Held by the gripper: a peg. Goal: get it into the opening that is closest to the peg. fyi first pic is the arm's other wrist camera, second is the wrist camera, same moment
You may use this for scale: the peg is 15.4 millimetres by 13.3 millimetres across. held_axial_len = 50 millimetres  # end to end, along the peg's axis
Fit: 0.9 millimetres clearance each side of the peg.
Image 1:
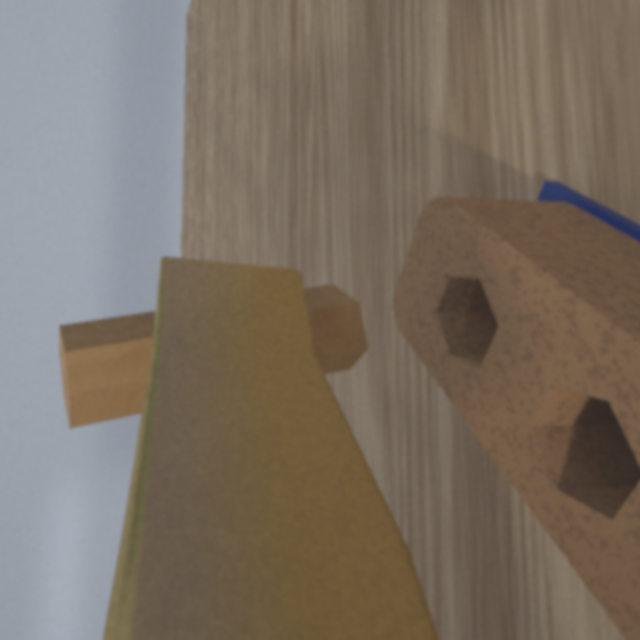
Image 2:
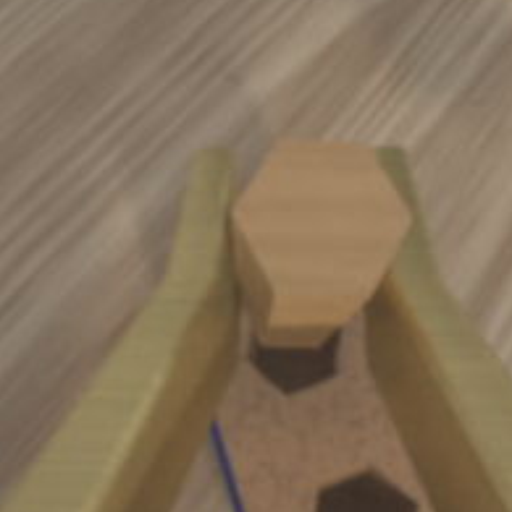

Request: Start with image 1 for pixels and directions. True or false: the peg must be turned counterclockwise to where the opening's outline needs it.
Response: True

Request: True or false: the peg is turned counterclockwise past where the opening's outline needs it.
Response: False

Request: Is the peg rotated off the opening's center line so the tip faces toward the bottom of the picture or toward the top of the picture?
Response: up

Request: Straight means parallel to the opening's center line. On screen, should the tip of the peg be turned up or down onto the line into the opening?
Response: down

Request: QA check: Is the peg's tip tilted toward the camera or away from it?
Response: The tip is tilted 8° away from the camera.

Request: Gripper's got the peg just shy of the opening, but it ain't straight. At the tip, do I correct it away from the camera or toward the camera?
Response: Toward

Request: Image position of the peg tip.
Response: [341, 325]

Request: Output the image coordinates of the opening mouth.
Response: [461, 318]

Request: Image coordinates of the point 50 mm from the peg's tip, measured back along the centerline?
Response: [64, 376]

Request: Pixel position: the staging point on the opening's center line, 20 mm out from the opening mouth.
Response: [362, 317]

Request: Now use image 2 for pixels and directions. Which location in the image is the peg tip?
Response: [290, 298]

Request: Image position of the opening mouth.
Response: [294, 341]

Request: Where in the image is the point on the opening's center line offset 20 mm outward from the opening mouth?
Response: [296, 300]

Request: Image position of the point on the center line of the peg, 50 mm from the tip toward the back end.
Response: [322, 214]

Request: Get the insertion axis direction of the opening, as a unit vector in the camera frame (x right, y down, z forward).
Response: [0.03, 0.60, 0.80]

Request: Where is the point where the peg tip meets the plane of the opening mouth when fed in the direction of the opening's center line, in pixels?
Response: [288, 348]

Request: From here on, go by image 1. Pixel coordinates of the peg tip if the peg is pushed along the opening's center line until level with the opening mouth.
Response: [461, 326]
